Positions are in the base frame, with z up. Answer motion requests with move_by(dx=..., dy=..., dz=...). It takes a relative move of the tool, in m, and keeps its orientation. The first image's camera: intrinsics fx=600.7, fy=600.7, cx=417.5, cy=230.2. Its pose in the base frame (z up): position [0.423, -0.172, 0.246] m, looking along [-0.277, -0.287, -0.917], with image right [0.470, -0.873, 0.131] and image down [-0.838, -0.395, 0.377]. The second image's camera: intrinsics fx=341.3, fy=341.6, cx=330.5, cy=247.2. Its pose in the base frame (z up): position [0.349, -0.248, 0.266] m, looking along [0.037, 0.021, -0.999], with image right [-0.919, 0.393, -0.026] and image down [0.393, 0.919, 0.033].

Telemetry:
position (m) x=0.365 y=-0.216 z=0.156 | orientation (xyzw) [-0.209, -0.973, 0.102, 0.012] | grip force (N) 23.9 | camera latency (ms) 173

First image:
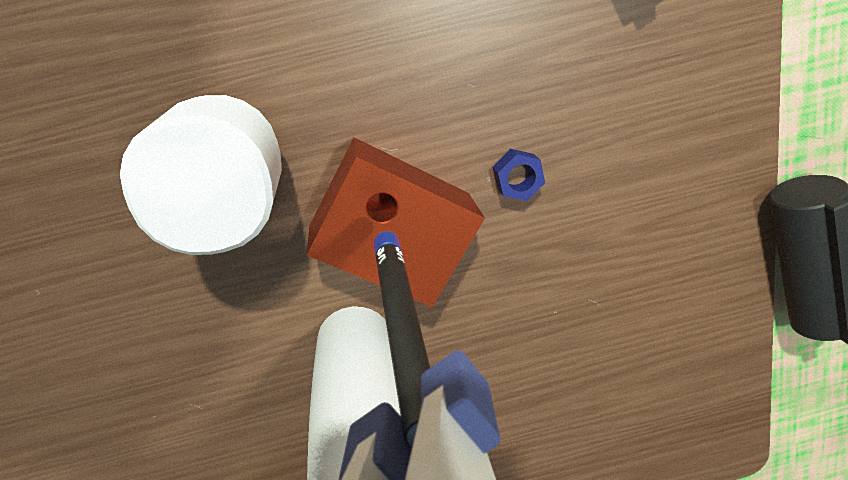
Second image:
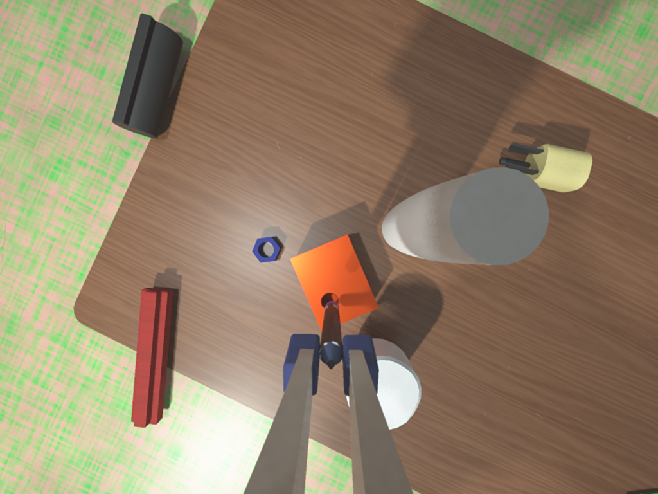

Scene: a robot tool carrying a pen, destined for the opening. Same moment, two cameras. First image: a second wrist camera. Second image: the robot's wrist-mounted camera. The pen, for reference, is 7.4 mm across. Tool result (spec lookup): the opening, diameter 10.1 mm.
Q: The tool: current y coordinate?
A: -0.216

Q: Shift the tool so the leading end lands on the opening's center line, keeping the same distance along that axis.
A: move_by(dx=0.002, dy=0.000, dz=0.000)

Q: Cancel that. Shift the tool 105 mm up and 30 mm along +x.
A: move_by(dx=0.030, dy=0.000, dz=0.105)
